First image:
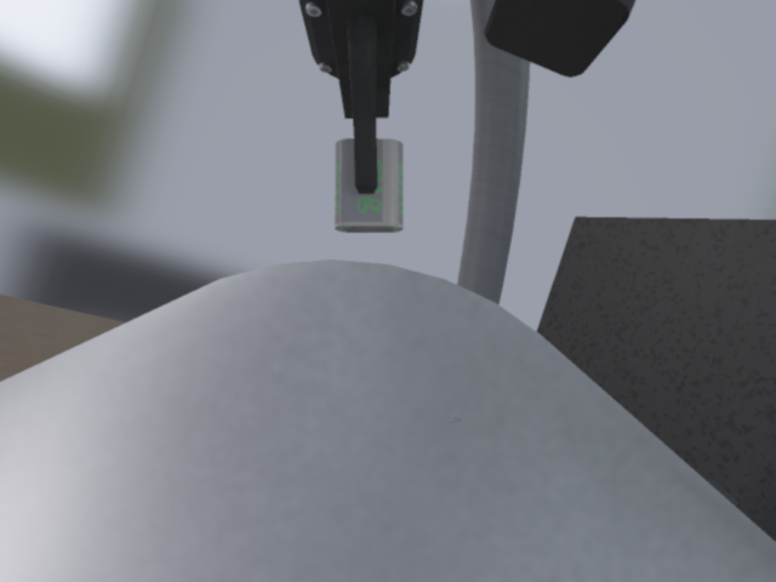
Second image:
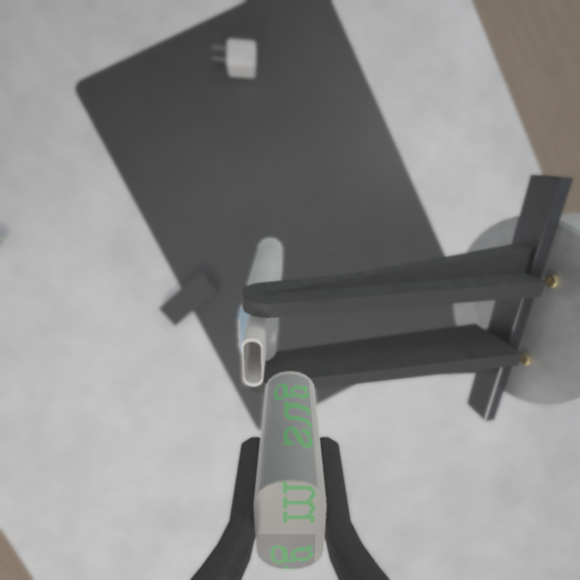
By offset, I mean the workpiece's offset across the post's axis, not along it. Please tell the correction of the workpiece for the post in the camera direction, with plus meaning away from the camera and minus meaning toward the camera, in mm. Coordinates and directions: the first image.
+11.3 mm

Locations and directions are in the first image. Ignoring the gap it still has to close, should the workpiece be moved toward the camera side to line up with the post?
No

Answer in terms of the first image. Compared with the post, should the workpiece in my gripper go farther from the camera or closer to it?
It should go farther from the camera.
